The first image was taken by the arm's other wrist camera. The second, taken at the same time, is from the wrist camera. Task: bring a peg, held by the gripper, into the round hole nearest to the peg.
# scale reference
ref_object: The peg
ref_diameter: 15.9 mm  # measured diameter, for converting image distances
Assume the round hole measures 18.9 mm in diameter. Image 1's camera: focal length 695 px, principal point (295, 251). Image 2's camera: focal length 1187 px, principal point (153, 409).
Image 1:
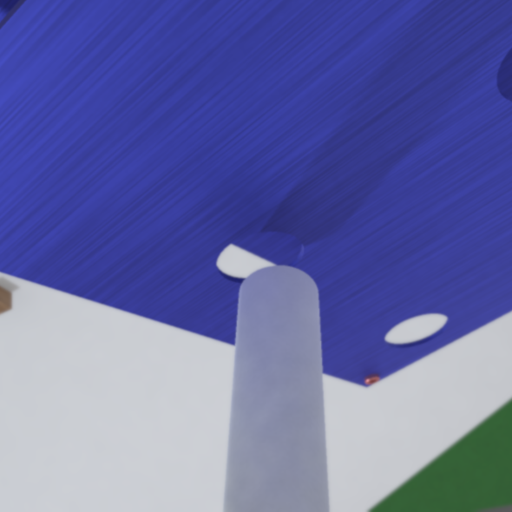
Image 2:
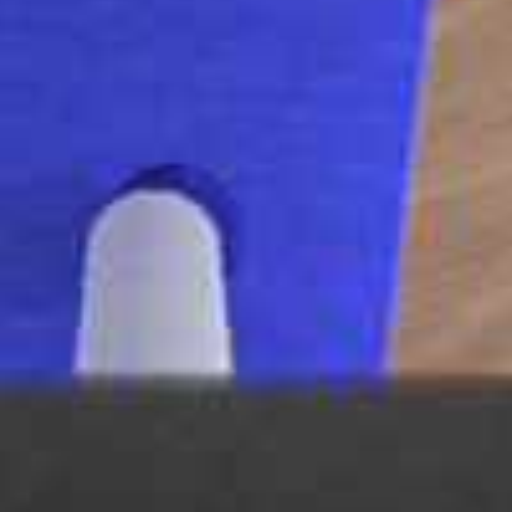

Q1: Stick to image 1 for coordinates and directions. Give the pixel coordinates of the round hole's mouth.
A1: (260, 258)
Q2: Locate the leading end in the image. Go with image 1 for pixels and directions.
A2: (278, 289)
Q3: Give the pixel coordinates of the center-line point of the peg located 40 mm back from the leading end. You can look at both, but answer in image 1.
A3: (276, 461)
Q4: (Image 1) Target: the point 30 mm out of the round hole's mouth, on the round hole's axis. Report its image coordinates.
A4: (292, 387)
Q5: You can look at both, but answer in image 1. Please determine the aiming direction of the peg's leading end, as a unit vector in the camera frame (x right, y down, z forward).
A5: [-0.01, -0.64, 0.77]
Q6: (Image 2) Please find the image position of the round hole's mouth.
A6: (172, 235)
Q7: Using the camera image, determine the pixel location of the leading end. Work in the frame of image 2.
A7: (153, 245)
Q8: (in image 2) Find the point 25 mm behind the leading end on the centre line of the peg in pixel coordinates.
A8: (153, 348)
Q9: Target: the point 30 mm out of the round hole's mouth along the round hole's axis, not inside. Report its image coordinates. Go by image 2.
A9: (190, 258)
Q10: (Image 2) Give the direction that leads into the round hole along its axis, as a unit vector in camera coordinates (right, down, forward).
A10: [-0.05, -0.23, 0.97]
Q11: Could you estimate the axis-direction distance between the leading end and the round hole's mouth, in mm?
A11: 9.8 mm
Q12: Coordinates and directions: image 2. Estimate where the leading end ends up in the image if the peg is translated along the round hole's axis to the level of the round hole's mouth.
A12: (149, 238)
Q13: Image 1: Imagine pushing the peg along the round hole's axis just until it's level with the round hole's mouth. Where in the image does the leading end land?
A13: (268, 250)
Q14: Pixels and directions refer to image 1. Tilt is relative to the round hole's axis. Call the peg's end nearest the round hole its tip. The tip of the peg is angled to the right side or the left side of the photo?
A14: It is angled to the right side.
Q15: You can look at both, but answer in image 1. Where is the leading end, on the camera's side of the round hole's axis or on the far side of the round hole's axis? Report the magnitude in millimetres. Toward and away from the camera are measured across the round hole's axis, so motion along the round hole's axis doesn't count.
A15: Camera's side, 2.2 mm
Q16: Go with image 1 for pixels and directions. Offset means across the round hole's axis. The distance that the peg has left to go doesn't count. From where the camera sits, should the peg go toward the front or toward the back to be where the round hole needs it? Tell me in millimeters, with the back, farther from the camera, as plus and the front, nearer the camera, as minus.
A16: +2.2 mm
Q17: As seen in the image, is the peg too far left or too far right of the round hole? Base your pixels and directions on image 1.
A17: Too far right
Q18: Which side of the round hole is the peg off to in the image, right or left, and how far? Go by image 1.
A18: Right, 2.0 mm
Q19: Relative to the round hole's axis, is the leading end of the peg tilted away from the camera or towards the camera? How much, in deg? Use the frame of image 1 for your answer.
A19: Away, 18 deg
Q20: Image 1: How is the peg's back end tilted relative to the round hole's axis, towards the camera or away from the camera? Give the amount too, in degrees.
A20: Towards, 18 deg
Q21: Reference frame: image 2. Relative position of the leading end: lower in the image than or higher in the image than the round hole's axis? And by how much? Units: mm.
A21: Lower, 0.5 mm
